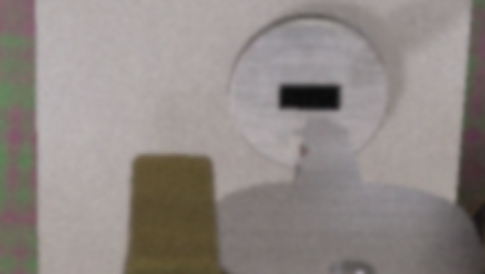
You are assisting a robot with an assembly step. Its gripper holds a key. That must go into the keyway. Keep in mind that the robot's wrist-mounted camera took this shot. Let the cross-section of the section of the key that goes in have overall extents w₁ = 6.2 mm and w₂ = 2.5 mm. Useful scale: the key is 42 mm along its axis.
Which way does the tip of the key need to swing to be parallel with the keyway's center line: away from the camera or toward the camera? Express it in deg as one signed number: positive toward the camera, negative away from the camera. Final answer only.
0

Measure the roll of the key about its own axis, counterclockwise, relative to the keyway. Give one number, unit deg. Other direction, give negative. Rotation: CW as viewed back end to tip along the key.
0

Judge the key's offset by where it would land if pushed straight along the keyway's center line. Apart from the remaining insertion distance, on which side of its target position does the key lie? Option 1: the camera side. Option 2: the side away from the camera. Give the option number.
2

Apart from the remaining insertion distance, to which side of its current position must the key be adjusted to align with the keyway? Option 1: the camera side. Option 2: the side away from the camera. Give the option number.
1
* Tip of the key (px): (314, 127)
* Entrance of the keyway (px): (309, 97)
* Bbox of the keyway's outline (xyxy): [277, 83, 342, 111]
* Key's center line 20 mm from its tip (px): (332, 204)
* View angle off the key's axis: 22°
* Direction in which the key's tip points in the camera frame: [0.02, -0.33, 0.94]
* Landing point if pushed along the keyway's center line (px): (309, 109)
